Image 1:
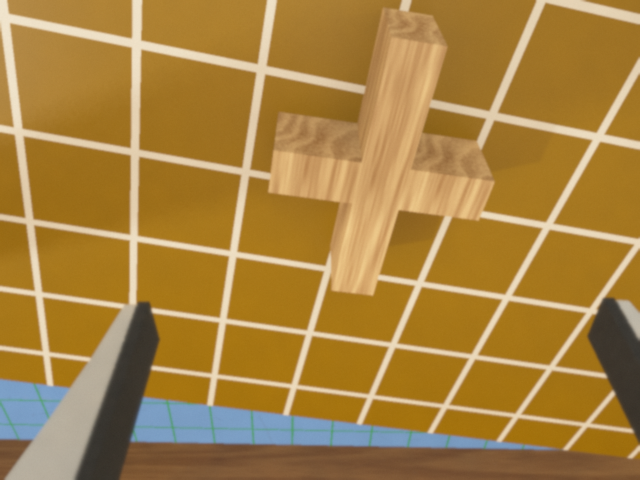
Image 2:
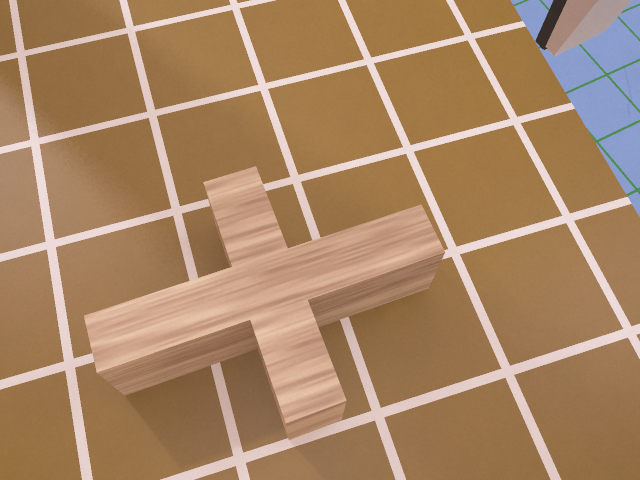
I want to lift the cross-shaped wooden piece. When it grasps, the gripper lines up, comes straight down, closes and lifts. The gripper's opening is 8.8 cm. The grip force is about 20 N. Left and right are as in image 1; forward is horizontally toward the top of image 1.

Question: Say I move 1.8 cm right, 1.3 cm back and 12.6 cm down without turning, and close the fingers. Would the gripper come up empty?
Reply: No

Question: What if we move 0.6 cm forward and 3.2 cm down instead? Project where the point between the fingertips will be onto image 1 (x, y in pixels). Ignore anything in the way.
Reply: (365, 202)

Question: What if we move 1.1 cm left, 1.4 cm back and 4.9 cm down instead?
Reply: (317, 227)
